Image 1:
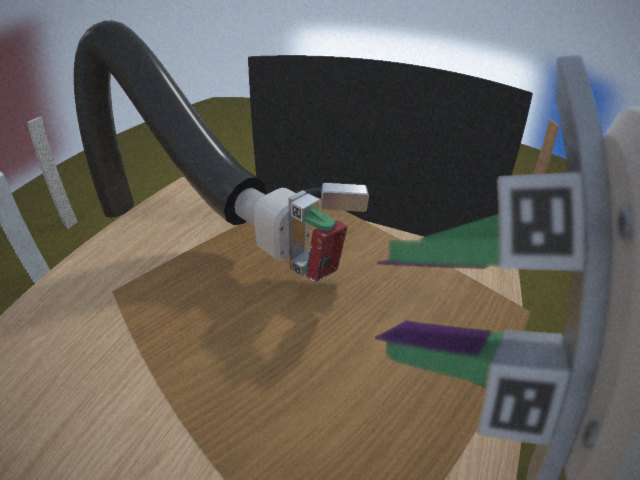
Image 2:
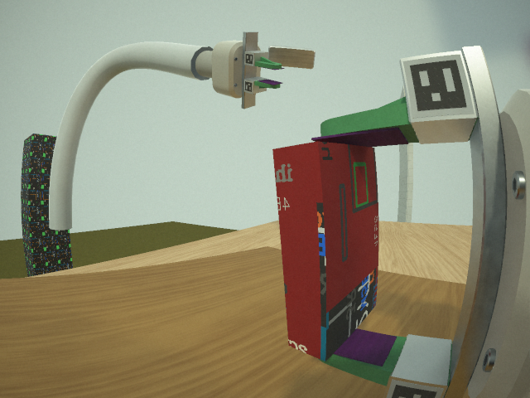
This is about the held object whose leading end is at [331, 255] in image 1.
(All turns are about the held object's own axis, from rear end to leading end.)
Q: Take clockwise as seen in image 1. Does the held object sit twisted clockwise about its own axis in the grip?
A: Yes
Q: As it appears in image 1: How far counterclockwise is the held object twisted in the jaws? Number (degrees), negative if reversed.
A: -8
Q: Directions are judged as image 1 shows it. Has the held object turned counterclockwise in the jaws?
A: No
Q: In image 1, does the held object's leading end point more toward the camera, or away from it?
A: Toward
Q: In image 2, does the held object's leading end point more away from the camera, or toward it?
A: Away
